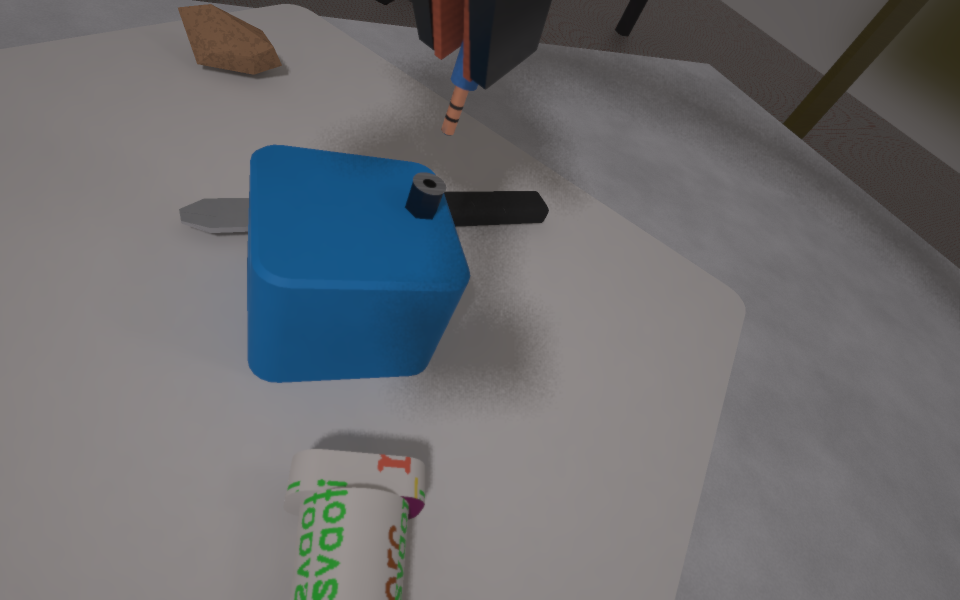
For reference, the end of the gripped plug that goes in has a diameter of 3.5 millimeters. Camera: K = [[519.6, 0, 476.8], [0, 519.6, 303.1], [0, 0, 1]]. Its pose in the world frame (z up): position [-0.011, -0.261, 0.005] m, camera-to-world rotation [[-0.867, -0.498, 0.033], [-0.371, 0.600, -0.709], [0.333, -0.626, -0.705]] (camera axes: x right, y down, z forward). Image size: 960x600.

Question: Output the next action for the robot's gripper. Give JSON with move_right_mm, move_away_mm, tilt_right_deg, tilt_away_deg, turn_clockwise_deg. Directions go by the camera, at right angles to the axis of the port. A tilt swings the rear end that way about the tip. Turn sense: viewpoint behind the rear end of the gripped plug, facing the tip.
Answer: {"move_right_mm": 0.0, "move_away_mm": 0.0, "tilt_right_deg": 0, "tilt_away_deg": 0, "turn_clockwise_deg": 0}
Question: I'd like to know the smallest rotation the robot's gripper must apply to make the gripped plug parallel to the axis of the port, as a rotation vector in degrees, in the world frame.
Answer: [0, 0, 0]
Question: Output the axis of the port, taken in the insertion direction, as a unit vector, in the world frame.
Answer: [0.00, 0.00, -1.00]
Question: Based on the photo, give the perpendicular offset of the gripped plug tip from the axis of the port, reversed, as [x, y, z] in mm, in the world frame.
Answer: [0.0, 0.0, 0.0]
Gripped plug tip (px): (447, 132)
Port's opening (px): (429, 183)
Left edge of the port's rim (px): (423, 181)
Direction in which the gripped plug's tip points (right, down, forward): [-0.33, 0.63, 0.70]
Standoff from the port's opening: 17 mm
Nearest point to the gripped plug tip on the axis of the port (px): (447, 132)
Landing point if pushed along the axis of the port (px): (429, 183)
